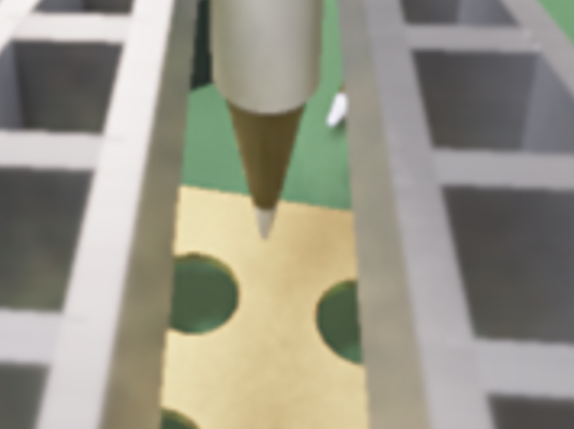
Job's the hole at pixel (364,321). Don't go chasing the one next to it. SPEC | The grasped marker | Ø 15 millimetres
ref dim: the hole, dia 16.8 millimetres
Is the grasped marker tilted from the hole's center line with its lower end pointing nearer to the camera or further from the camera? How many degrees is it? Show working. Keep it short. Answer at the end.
Lower end at (264, 236)
30 mm back along its center line: (266, 97)
If it were straight, that would be at (266, 97)
The difference has a component of 0.0 px nearer to the camera
At about 5.04 px/mm, that's 0.0 / 5.04 = 0.0 mm
Its back end leans asin(0.0 / 30) = 0° that way
So: 0°
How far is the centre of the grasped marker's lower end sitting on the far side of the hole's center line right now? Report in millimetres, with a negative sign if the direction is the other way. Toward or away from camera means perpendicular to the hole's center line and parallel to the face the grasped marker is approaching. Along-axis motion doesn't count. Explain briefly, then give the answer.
Lower end at (264, 236), hole at (364, 321)
Gap along the axis ≈ 23.5 mm
Pushed straight in, it lands at (264, 327)
Its miss has a component of 19.3 px nearer to the camera
Scale that way ≈ 5.3 px/mm
Offset = 19.3 / 5.3 = 3.6 mm
So: -3.6
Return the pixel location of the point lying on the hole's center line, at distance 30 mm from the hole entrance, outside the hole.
(375, 201)
